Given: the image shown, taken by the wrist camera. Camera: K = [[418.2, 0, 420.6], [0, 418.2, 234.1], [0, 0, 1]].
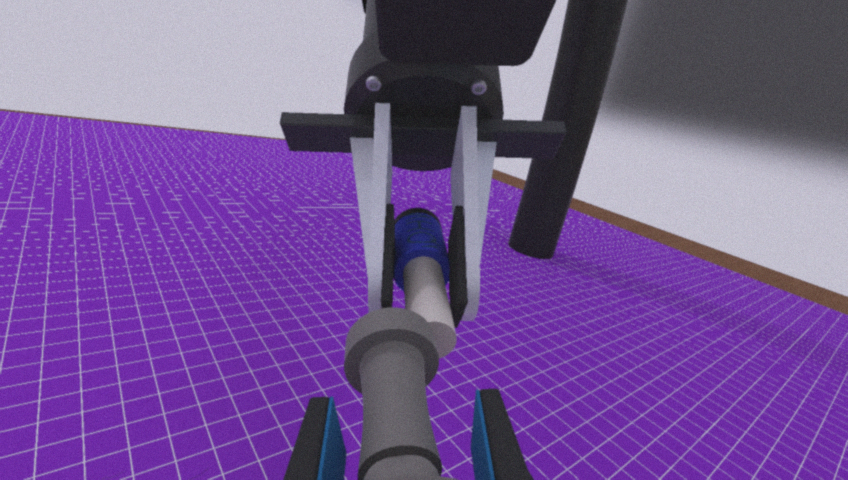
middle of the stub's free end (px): (432, 341)
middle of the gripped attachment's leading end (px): (390, 342)
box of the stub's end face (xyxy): [407, 321, 456, 359]
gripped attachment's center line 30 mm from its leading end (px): (398, 448)
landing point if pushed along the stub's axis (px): (390, 340)
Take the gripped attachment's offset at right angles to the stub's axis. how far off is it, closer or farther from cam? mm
closer, 1.3 mm
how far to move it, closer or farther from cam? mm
farther, 1.3 mm
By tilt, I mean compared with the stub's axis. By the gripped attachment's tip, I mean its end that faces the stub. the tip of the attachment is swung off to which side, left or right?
left
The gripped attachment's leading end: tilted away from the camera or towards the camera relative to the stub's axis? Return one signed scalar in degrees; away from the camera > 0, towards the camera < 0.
0
